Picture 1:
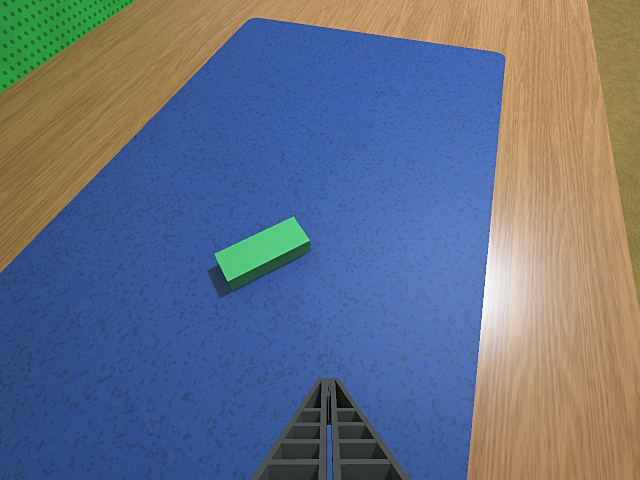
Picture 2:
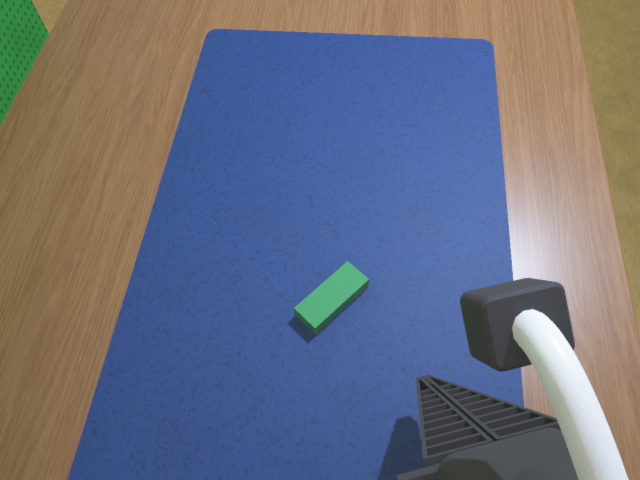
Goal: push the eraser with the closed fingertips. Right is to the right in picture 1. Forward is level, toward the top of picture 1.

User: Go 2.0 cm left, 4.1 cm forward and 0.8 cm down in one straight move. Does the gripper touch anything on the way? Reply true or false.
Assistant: false
